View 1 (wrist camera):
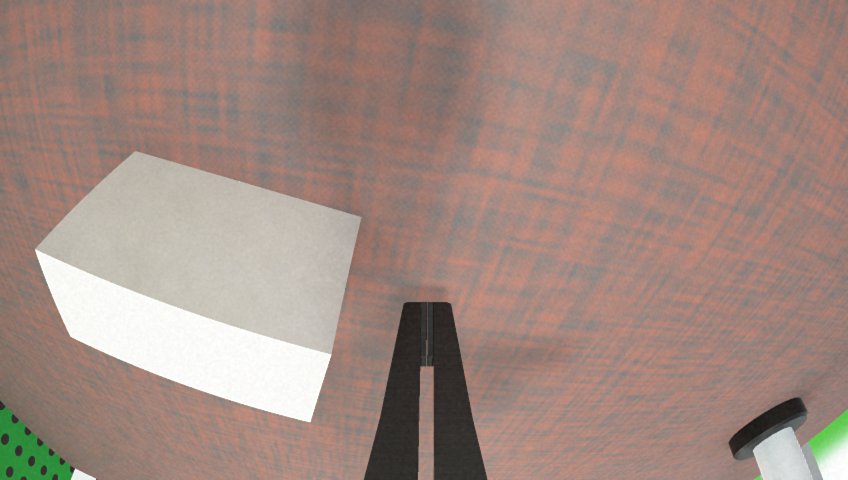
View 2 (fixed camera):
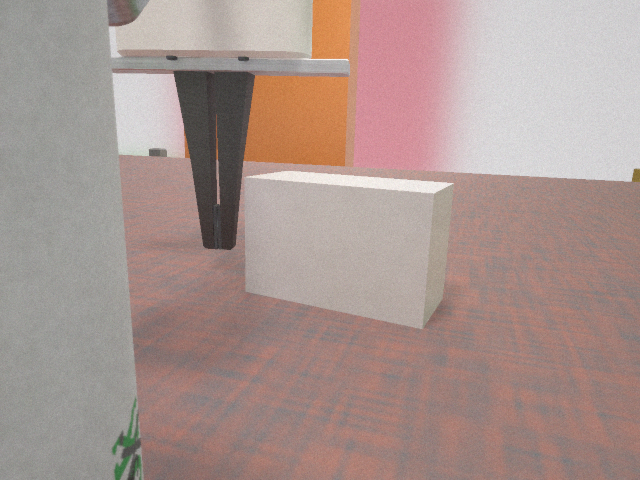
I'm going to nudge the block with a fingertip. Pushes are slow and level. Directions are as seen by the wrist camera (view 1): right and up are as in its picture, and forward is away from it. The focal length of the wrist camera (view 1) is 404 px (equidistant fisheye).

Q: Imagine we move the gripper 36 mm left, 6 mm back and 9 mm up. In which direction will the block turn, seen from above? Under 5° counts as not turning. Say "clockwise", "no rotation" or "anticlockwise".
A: no rotation

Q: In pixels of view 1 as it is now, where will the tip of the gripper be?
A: (318, 281)

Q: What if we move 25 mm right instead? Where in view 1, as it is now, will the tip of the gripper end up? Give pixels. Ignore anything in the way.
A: (499, 305)

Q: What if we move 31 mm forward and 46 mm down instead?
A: (426, 397)
